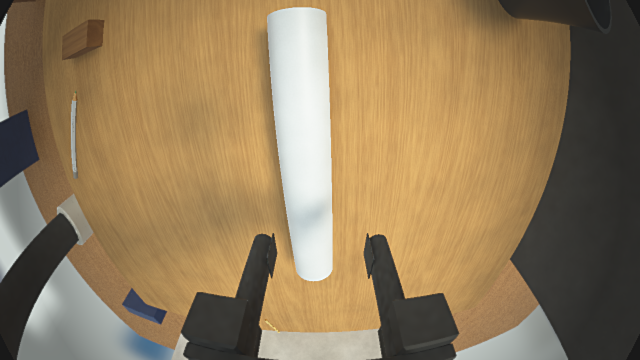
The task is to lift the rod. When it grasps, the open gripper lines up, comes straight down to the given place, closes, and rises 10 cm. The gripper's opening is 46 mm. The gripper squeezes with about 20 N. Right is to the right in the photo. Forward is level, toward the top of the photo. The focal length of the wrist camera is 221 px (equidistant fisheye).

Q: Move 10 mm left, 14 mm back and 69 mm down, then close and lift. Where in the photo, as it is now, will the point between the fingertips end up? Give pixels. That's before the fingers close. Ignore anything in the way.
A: [307, 196]

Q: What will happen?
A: It's held firmly, and lifts cleanly.

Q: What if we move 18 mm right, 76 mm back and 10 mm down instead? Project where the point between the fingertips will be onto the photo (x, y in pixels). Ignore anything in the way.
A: [343, 302]

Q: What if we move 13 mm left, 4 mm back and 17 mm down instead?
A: [298, 229]
